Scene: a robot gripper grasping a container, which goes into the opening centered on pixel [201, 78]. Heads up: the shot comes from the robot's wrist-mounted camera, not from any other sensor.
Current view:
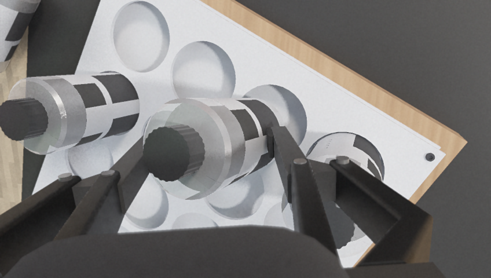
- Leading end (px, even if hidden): (253, 132)
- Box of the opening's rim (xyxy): [170, 41, 235, 114]
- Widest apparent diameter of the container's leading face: 63 px
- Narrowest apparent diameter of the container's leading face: 58 px
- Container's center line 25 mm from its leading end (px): (237, 136)
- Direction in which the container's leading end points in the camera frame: [0.38, -0.10, 0.92]
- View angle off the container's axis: 22°
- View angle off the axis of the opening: 26°
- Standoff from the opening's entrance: 2.4 mm
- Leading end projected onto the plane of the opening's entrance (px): (254, 132)
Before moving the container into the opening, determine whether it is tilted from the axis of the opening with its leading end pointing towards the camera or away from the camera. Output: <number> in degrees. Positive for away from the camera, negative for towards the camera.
-1
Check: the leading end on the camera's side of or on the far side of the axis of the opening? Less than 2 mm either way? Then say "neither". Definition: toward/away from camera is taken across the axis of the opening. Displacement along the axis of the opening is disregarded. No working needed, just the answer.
Camera's side
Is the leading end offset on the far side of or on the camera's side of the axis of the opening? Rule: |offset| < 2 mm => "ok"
Camera's side
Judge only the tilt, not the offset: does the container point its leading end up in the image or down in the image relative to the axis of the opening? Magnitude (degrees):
6° down
